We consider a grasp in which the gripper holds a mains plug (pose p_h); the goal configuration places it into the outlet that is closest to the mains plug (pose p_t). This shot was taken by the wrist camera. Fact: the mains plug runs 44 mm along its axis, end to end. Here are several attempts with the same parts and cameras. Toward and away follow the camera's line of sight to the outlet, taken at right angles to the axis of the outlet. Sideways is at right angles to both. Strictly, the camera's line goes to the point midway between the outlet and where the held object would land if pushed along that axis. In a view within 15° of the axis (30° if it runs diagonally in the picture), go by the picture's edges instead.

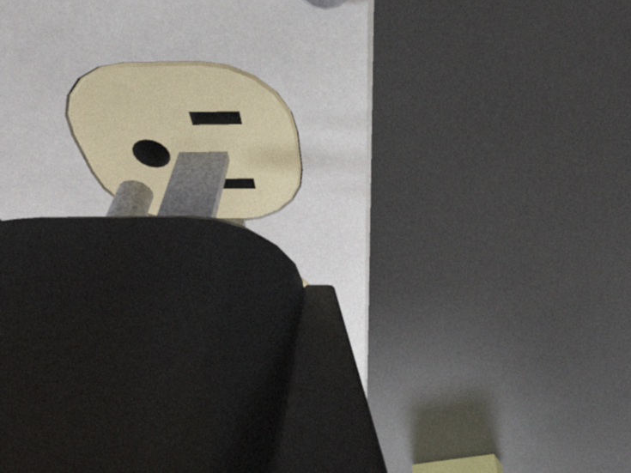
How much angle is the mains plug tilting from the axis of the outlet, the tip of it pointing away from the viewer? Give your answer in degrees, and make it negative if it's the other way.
0

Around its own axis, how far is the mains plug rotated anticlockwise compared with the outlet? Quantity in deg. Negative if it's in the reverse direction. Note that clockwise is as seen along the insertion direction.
0
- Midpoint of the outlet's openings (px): (190, 153)

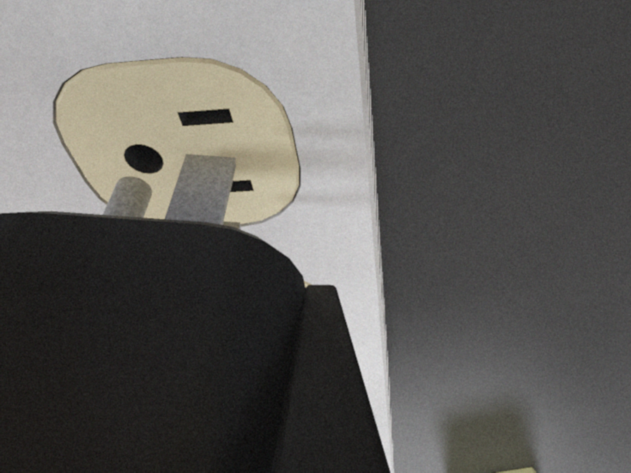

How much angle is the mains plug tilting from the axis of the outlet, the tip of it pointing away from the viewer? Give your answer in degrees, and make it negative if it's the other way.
-1

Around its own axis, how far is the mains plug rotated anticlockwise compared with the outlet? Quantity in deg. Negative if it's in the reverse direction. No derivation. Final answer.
-11
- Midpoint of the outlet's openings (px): (183, 156)

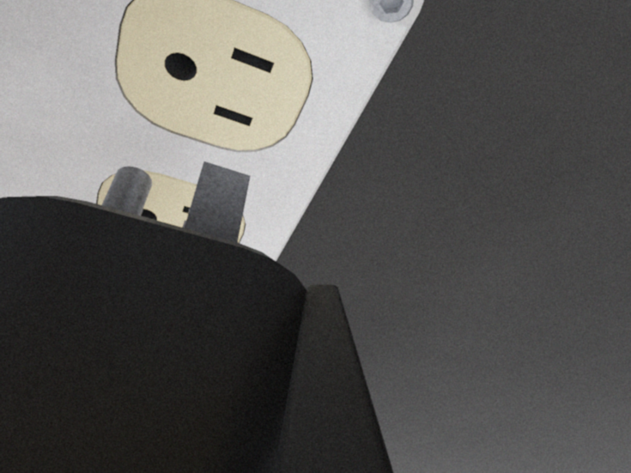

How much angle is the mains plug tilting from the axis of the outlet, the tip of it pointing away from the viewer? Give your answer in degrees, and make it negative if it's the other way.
0

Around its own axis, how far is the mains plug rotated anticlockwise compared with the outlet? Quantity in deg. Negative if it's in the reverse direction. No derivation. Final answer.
0
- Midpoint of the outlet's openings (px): (214, 79)

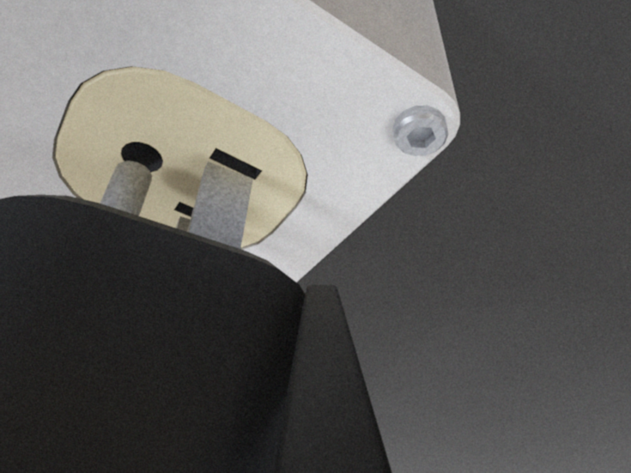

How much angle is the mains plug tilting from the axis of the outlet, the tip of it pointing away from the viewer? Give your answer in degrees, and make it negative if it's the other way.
-2

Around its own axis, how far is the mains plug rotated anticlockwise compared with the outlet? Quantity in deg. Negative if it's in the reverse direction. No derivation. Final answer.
6
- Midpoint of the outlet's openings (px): (182, 176)

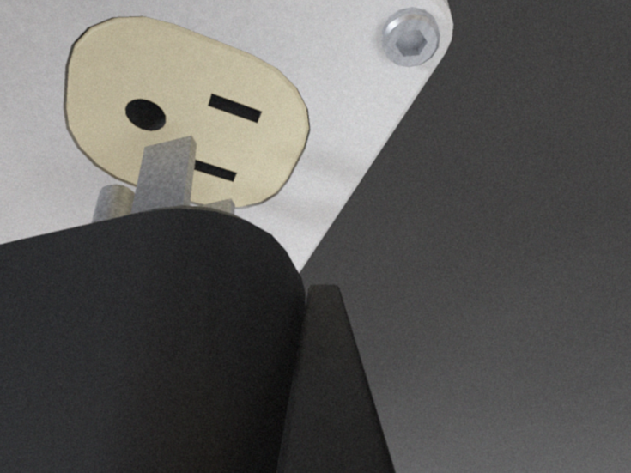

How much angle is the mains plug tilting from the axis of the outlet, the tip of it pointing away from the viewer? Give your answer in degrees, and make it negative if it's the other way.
0

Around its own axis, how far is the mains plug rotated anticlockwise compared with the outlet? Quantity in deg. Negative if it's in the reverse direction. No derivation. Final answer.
37
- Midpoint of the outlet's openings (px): (188, 129)

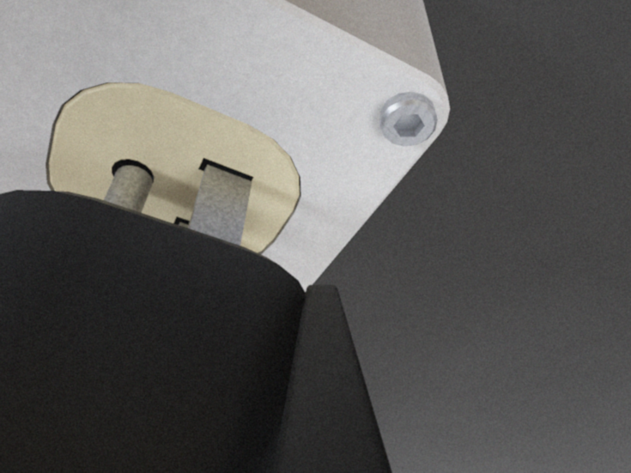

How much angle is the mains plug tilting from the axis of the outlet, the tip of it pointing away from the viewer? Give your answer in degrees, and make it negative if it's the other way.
0

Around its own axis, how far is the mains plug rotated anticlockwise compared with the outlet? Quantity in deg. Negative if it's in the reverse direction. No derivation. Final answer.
0
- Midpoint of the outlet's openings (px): (175, 189)

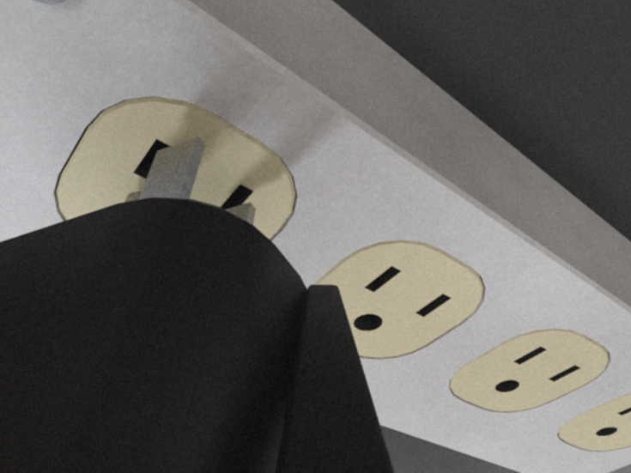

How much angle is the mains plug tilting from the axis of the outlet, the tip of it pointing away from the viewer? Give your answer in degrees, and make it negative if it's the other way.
-6

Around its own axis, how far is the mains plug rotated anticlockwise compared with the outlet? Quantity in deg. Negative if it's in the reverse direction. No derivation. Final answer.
-28
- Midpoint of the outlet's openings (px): (177, 204)

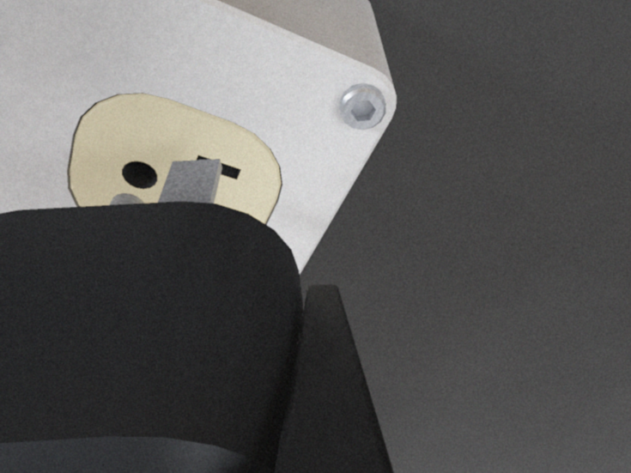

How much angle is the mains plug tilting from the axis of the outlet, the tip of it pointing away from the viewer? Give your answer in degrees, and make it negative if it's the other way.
0

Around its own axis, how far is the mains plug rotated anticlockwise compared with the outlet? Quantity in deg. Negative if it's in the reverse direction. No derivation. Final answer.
27
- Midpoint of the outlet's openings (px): (176, 186)
